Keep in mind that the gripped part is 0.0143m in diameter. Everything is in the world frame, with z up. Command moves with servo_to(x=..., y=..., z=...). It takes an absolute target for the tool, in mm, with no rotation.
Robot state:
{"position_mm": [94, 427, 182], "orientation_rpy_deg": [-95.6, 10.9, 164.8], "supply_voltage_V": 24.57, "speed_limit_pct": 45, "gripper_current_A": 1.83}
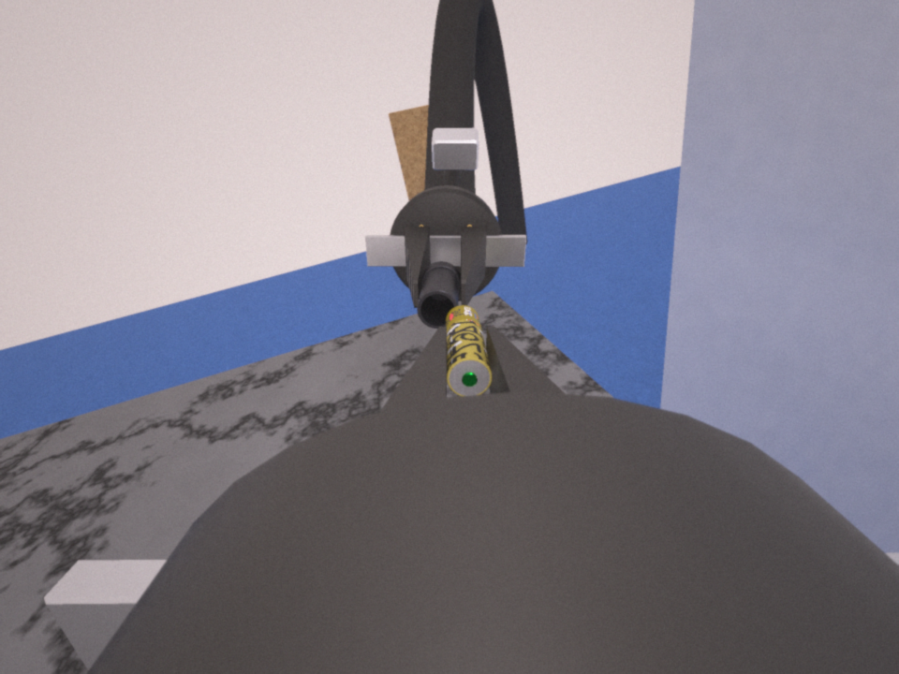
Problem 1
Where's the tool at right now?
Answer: [94, 427, 182]
